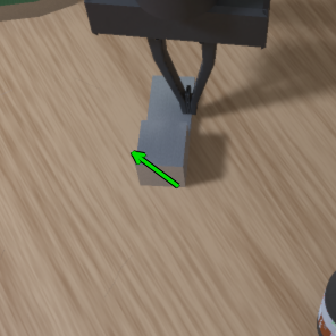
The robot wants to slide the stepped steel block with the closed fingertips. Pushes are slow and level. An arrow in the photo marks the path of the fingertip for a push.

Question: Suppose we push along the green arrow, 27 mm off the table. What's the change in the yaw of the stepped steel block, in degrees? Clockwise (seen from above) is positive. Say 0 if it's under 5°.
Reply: 19
